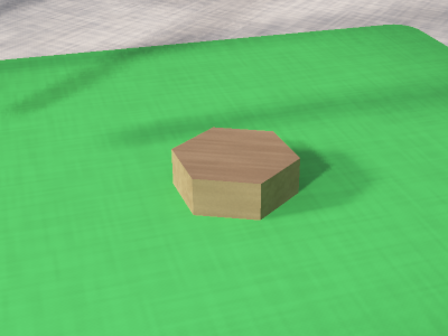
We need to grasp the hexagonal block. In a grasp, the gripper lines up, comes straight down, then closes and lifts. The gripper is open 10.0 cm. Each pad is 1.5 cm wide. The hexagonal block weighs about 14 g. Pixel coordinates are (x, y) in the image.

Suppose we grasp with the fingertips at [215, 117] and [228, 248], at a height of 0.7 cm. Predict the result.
It's held firmly, and lifts cleanly.
